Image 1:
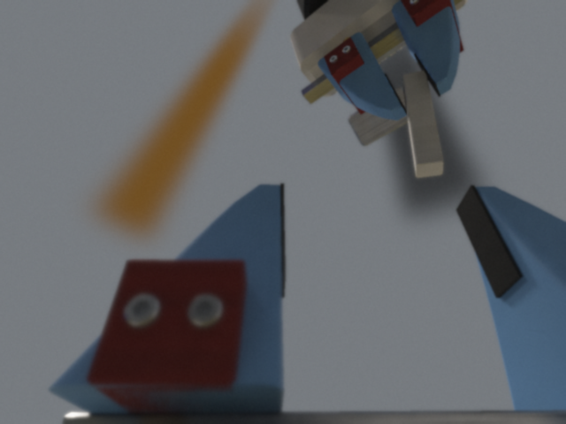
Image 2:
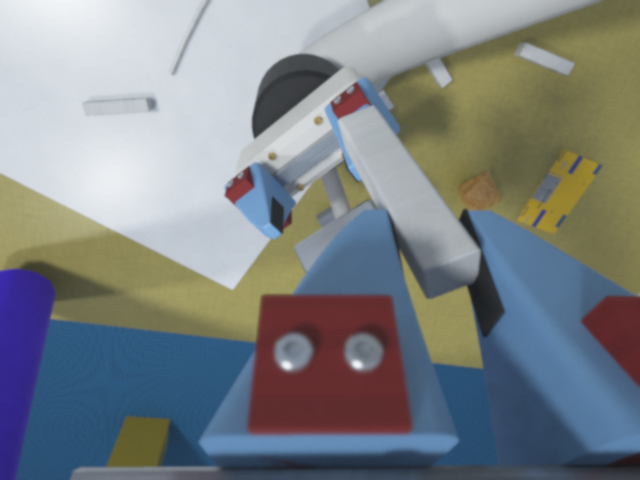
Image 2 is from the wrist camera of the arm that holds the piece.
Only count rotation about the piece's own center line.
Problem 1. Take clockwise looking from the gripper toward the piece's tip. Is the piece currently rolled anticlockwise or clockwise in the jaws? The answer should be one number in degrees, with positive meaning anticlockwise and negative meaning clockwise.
16.9
